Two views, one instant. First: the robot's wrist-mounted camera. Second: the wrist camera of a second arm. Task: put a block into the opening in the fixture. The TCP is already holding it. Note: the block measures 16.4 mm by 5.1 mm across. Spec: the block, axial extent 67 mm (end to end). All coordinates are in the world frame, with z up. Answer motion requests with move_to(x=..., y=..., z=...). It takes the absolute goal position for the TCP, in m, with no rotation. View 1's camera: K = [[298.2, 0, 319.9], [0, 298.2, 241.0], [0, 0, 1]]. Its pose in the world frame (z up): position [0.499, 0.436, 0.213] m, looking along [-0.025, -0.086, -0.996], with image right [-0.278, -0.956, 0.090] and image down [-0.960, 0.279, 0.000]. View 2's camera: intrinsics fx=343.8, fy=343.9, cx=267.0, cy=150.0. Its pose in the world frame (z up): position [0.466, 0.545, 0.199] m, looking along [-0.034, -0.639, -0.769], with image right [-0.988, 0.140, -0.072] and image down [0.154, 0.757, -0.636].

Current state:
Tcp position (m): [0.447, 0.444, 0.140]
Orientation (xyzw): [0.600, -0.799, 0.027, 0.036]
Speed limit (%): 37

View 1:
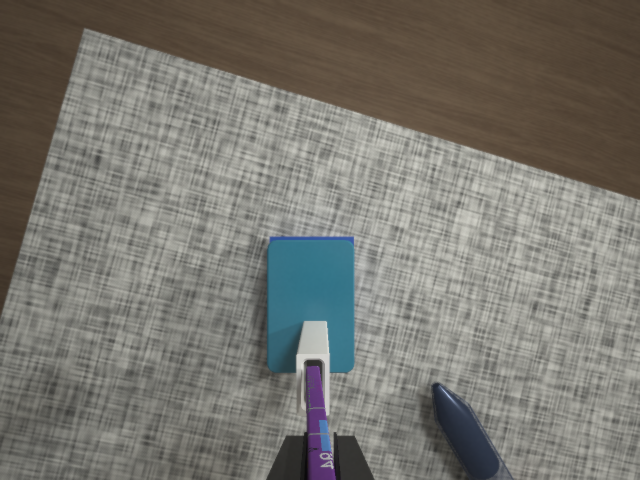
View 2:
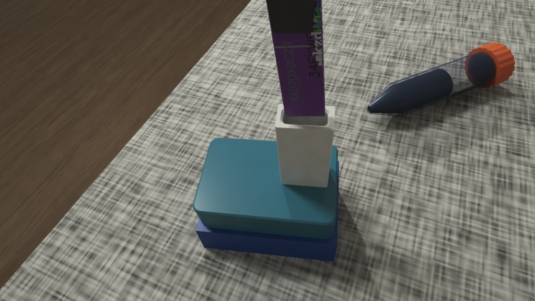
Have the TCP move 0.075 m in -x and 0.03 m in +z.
move_to(x=0.372, y=0.444, z=0.170)
